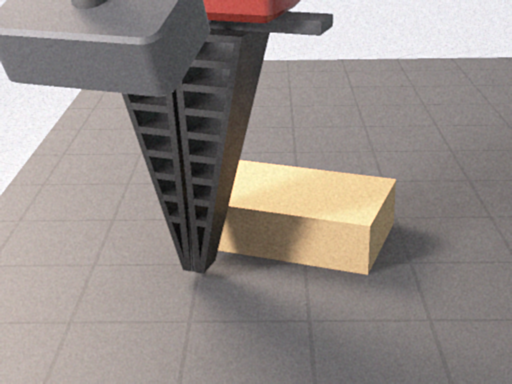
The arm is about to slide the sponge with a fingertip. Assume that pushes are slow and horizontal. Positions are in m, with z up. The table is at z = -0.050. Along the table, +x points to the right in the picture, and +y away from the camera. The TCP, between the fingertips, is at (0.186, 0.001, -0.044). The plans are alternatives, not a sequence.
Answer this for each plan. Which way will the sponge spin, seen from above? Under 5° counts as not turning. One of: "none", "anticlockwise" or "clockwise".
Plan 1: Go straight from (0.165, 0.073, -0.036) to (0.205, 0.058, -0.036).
none
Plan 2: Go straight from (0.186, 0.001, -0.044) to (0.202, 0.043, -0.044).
clockwise
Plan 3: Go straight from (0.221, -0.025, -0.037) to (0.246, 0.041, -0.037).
anticlockwise
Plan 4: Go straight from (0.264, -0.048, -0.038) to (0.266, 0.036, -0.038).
anticlockwise
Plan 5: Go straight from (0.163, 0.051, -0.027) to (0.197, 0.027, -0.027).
anticlockwise
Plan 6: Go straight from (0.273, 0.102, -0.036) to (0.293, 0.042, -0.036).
clockwise
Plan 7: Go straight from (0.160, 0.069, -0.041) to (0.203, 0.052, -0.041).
none
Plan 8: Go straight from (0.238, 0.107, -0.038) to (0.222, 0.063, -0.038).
anticlockwise
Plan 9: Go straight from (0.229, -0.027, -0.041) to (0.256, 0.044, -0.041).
anticlockwise
